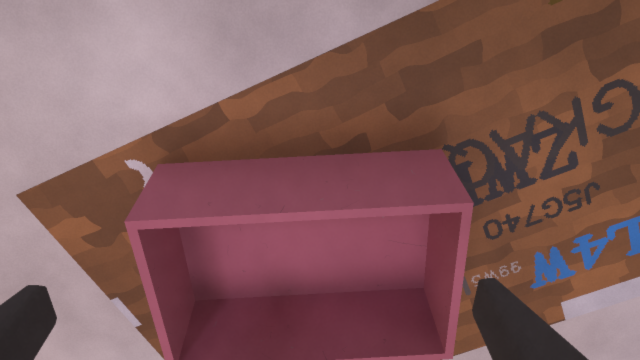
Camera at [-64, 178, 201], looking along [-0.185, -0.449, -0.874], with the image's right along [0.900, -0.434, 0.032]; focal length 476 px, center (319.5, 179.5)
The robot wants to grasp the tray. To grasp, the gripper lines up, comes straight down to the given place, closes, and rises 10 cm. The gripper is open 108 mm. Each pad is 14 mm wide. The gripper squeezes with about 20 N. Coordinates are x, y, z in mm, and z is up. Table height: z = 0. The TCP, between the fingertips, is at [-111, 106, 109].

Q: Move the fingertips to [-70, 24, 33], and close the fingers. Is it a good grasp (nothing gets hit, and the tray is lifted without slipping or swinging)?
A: Yes

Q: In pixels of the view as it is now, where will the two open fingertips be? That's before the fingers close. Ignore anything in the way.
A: [326, 271] and [560, 267]

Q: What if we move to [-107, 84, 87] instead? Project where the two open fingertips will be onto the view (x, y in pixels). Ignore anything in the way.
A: [144, 292] and [487, 287]

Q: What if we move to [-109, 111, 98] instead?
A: [64, 257] and [465, 252]

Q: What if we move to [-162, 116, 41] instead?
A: [9, 206] and [288, 203]

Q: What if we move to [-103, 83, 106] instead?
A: [135, 340] and [522, 332]
